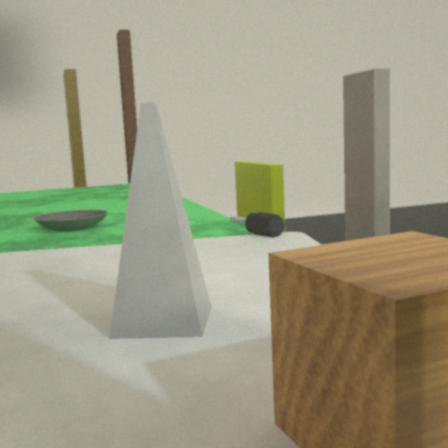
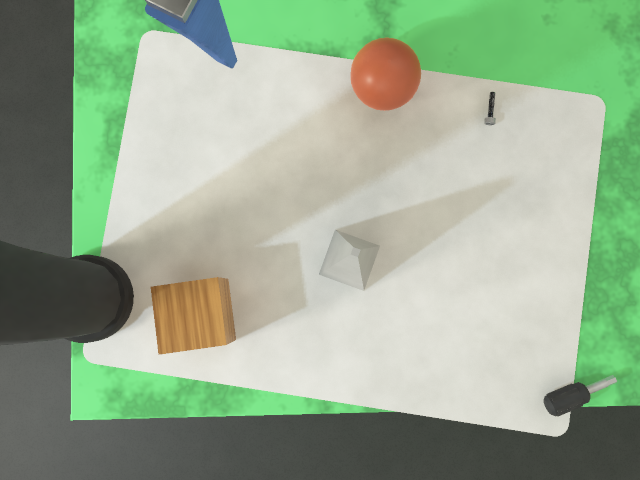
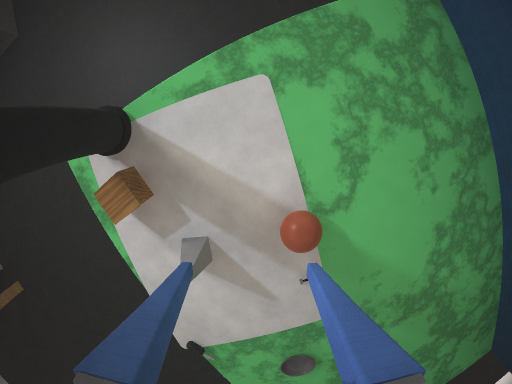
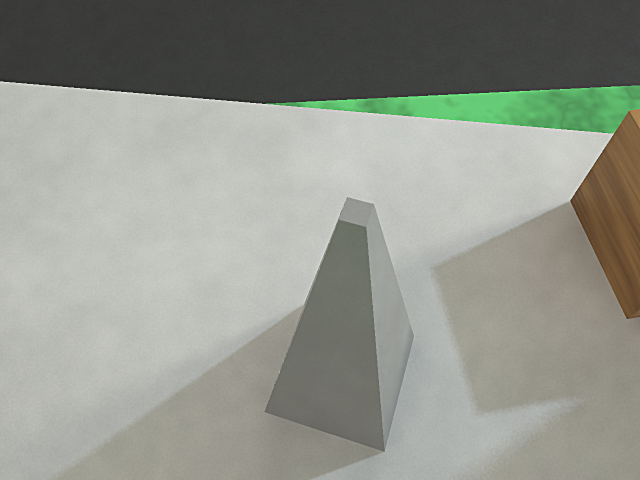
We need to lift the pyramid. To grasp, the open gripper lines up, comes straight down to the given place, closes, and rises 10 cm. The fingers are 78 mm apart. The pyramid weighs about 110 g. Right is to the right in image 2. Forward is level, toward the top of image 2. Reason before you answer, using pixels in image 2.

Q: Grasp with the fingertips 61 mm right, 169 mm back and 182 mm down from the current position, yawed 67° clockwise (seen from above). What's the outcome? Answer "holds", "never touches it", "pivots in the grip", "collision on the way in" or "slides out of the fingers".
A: Open fingertips: (303, 280) and (391, 285)
Their height above the table: 99 mm
Way in: clear.
Between the pads: nothing. They close 11 mm to the side of it.
Answer: never touches it
